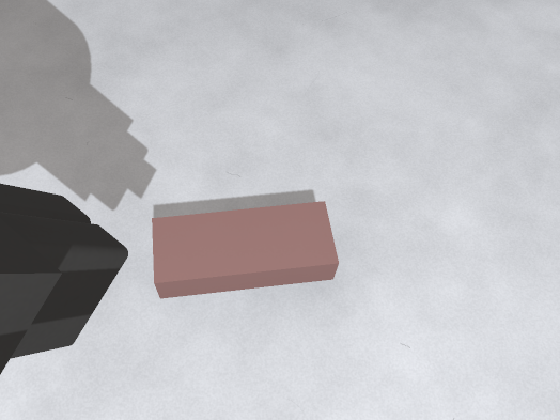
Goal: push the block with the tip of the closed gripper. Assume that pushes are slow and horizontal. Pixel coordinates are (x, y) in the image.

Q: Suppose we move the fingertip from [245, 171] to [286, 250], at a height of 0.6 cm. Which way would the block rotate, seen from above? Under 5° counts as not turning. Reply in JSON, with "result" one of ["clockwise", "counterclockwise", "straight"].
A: {"result": "clockwise"}

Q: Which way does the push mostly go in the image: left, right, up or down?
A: down
